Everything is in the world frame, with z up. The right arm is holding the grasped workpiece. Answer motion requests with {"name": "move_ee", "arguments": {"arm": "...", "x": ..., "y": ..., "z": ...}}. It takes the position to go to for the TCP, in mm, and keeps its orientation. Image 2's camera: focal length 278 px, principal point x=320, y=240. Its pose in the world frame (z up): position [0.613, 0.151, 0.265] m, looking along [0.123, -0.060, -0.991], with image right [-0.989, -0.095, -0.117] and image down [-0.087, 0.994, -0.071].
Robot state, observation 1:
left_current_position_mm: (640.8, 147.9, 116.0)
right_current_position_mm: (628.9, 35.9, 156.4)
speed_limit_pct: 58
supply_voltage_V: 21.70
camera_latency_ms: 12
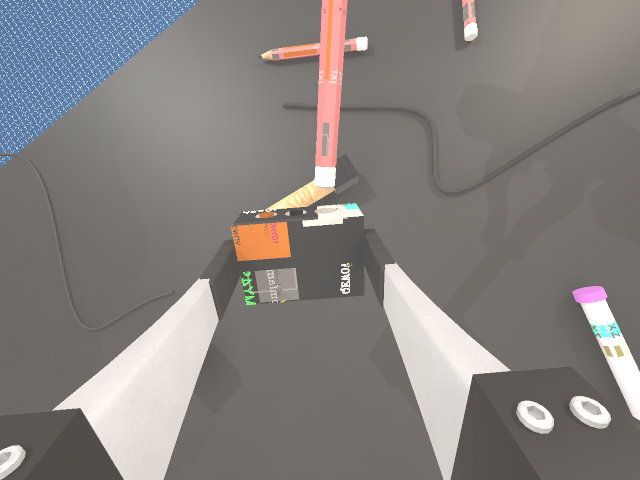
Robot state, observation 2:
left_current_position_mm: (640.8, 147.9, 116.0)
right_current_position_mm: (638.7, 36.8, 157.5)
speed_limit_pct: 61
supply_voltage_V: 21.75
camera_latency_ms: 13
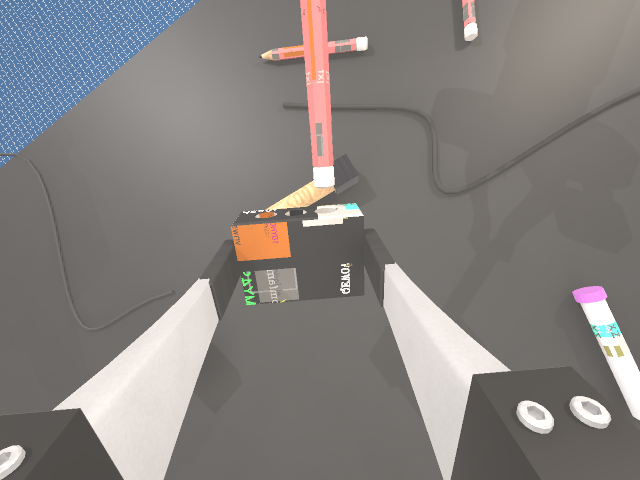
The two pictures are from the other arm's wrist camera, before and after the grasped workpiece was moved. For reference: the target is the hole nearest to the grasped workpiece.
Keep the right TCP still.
{"name": "move_ee", "arguments": {"arm": "right", "x": 638.7, "y": 36.8, "z": 157.5}}
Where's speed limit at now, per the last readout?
61%
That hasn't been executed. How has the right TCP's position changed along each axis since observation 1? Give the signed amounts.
(9.8, 0.9, 1.1)
